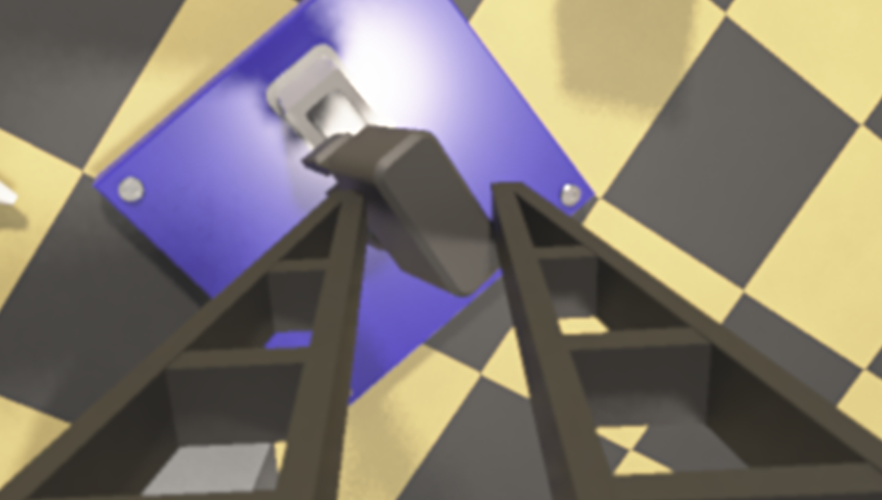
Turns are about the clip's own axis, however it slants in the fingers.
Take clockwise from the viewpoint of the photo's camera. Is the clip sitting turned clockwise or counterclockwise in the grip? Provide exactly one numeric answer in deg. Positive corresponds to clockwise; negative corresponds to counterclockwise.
-32

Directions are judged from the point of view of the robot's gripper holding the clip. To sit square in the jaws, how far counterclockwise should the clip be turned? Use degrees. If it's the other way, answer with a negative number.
-32

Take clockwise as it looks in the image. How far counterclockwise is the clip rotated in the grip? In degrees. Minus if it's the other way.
32

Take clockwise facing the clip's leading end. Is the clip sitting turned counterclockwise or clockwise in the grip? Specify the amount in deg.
Clockwise, 32 degrees
